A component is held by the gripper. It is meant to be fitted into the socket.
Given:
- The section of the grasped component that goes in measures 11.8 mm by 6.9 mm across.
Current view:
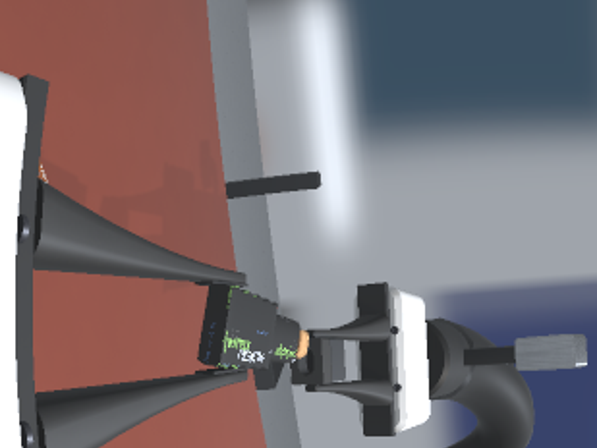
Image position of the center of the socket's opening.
(306, 361)

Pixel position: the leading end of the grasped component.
(300, 343)

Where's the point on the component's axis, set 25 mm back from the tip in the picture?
(281, 339)

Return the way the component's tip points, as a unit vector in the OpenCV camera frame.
[0.16, 0.10, 0.98]

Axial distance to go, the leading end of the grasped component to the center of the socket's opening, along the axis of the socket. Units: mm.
20 mm

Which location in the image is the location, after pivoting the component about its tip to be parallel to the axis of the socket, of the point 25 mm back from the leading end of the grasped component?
(274, 343)

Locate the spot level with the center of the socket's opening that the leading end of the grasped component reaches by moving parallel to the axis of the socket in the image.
(317, 344)

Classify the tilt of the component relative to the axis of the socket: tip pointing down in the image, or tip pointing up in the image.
Down

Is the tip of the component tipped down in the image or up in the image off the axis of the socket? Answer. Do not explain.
Down

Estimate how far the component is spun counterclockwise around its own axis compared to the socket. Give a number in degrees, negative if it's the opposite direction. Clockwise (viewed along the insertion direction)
-11

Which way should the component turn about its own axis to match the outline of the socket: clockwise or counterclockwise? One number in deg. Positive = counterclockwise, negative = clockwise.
11

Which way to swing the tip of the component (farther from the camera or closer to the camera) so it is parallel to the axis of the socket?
Closer

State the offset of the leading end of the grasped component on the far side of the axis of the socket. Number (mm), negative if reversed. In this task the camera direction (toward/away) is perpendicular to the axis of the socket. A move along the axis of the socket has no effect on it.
-6

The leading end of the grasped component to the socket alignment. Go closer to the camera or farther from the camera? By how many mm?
6 mm farther

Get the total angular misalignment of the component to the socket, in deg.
8

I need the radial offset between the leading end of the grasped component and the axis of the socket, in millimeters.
9
